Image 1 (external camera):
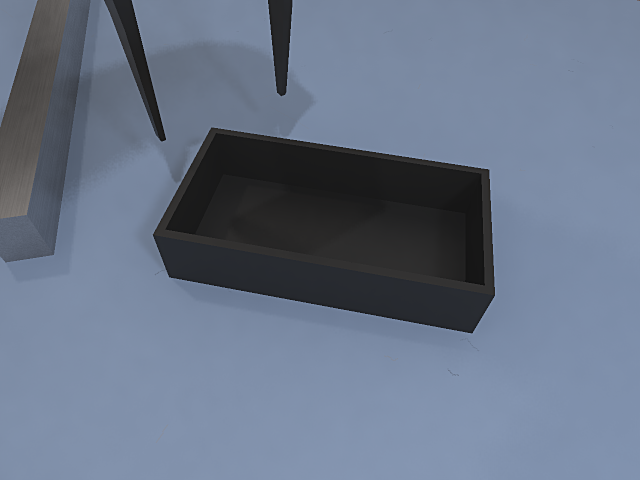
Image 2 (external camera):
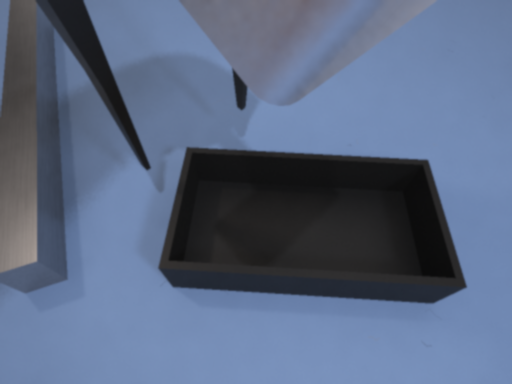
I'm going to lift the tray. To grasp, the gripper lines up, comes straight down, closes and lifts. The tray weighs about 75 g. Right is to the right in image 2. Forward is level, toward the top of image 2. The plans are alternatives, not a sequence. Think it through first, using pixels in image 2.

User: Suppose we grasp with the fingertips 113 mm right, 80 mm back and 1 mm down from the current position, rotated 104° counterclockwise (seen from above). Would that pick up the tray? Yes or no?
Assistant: Open fingertips: (353, 229) and (497, 305)
Their height above the table: 37 mm
Way in: clear.
Between the pads: nothing. They close 4 mm short of it.
Answer: No

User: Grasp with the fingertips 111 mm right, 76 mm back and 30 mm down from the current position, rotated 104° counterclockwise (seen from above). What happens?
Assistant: Open fingertips: (335, 244) and (454, 310)
Their height above the table: 8 mm
Way in: clear.
The fingers overlap it by 25 mm from their tips.
Width at the pads: 19 mm
Once gripped, the pads press on it about 20° from head-on.
Weight: about 75 g
Center of mass: (302, 225), 75 mm horizontally from the middle of where it's gripped
The pads can hold that.
Answer: It's held firmly, and lifts cleanly.

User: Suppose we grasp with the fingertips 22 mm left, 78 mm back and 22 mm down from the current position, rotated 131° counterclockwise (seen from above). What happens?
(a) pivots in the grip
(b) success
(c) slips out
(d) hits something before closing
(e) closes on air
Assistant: Open fingertips: (83, 268) and (209, 281)
Their height above the table: 16 mm
Way in: a finger hits the tray at (210, 271).
Answer: d

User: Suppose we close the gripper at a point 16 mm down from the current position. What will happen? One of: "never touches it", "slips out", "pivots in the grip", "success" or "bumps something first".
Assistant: Open fingertips: (156, 182) and (240, 126)
Their height above the table: 22 mm
Way in: clear.
The fingers overlap it by 11 mm from their tips.
They meet a corner or a slope.
That's too steep for friction to hold.
Answer: slips out

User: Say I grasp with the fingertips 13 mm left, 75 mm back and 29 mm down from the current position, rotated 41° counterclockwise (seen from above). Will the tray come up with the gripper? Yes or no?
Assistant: Open fingertips: (151, 340) and (181, 218)
Their height above the table: 9 mm
Way in: a finger hits the tray at (175, 194).
Answer: No
